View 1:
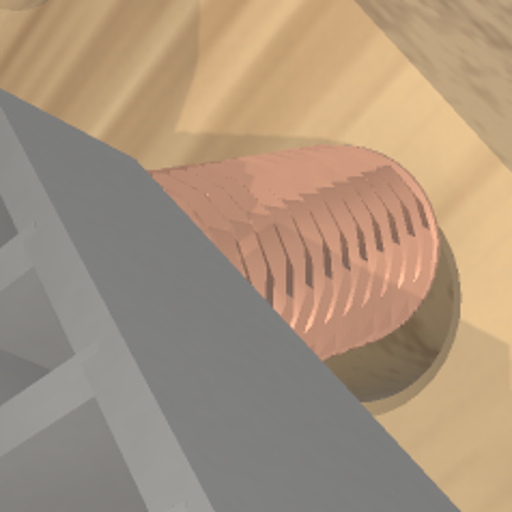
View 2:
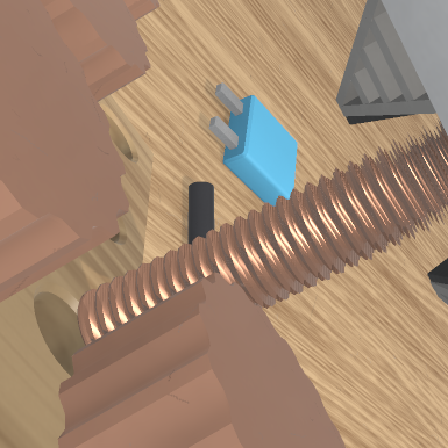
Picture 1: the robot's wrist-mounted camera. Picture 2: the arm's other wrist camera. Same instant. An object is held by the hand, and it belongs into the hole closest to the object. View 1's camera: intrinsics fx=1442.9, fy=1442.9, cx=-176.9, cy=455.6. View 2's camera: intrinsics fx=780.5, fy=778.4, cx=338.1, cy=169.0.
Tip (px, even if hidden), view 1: (342, 246)
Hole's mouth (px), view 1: (344, 300)
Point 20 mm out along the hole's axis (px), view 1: (190, 320)
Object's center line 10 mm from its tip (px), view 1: (278, 262)
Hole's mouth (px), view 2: (72, 333)
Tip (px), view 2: (104, 334)
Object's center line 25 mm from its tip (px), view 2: (235, 270)
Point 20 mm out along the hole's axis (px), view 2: (177, 272)
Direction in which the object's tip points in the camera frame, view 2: [-0.89, 0.44, 0.12]
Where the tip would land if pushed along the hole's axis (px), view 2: (88, 343)
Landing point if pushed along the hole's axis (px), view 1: (363, 244)
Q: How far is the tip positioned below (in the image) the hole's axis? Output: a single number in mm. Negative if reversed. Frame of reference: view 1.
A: -4.2
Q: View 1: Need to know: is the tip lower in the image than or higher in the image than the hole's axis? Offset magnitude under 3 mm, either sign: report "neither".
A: Higher
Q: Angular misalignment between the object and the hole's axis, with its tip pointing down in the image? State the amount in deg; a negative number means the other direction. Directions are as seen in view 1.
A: -4
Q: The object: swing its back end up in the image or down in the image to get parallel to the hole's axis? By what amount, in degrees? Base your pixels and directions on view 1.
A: 4 deg up
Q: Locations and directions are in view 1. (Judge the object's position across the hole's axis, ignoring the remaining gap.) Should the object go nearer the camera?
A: No
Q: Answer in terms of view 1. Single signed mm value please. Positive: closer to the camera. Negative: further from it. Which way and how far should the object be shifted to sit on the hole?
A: -2.0
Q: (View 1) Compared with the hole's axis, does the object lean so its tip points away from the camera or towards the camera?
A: Away
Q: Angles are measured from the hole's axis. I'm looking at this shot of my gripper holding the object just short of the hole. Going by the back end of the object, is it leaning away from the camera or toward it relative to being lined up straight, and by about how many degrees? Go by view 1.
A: Toward the camera, 5°
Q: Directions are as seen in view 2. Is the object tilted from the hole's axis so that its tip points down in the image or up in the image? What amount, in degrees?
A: 4 deg up
